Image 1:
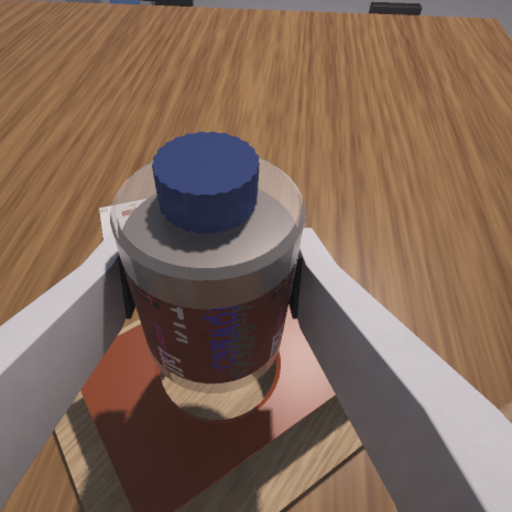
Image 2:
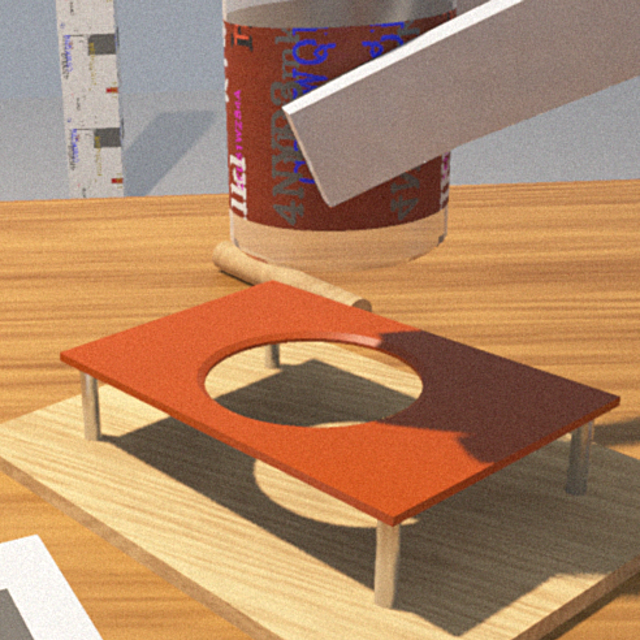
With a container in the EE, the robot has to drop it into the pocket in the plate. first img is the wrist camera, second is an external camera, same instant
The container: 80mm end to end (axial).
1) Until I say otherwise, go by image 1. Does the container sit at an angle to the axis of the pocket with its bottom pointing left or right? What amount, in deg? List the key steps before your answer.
Bottom at (214, 332)
50 mm back along its center line: (210, 244)
If it were straight, that would be at (208, 246)
The difference has a component of 2.2 px right
At about 3.37 px/mm, that's 2.2 / 3.37 = 0.7 mm
Its back end leans asin(0.7 / 50) = 1° that way, so its bottom points left
So: left, 1 deg

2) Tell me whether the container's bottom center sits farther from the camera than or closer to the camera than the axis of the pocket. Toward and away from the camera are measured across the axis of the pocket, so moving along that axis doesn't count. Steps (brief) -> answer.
Image 1: bottom at (214, 332), pocket at (217, 359)
Image 2: bottom at (337, 239), pocket at (312, 375)
Let g be the gap along the axis, d the offset away from image 1's camera, and s the offset to the right in image 1
s ≈ -0.4 mm
In image 1 it looks 10.7 mm out along the axis: 0.44 g + 0.9 d = 10.7
In image 2 it looks 33.1 mm out along the axis: 0.91 g - 0.13 d + 0.39 s = 33.1
Solving: g = 35.7 mm, d = -5.6 mm
So: closer

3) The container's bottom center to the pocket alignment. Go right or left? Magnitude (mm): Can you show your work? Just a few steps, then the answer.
Bottom at (214, 332), pocket at (217, 359)
Gap along the axis ≈ 35.8 mm
Pushed straight in, it lands at (217, 371)
Its miss has a component of 0.9 px left
Scale that way ≈ 2.14 px/mm
Offset = 0.9 / 2.14 = 0.4 mm
So: right, 0.4 mm

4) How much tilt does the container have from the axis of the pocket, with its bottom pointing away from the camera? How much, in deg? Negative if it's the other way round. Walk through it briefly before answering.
If it were straight, the container would be seen about 30° from end-on
It's seen about 31° from end-on
Its back end leans 31 - 30 = 1° farther from the camera, so its bottom points closer to the camera
So: -1

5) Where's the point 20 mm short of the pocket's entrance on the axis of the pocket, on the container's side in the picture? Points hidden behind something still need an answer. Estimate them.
(216, 338)

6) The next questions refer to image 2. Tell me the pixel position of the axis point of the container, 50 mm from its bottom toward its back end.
(337, 29)

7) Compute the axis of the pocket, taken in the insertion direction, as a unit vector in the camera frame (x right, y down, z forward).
[0.06, 0.91, 0.41]

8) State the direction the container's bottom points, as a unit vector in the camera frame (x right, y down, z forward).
[0.07, 0.91, 0.40]

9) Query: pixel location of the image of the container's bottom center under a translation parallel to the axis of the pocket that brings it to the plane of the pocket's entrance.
(334, 373)
